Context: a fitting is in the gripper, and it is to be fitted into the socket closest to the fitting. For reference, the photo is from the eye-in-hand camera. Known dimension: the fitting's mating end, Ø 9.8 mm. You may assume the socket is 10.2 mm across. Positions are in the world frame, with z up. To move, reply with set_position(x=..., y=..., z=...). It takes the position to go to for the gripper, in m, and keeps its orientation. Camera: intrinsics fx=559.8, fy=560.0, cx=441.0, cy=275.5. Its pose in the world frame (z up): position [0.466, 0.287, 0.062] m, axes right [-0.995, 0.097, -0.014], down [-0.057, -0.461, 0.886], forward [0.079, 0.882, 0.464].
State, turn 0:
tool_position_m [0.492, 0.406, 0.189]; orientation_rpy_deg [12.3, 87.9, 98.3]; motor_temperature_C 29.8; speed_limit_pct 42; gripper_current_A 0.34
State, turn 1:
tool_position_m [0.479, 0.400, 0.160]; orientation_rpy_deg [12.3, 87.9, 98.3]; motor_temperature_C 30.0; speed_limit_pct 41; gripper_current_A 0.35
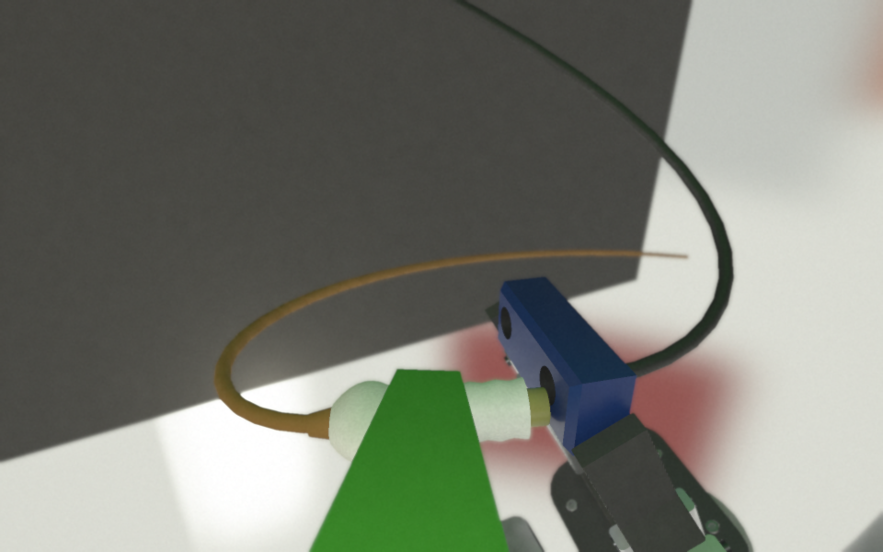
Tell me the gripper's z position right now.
0.160 m
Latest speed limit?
41%
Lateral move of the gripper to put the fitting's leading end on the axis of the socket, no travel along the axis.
set_position(x=0.480, y=0.403, z=0.156)
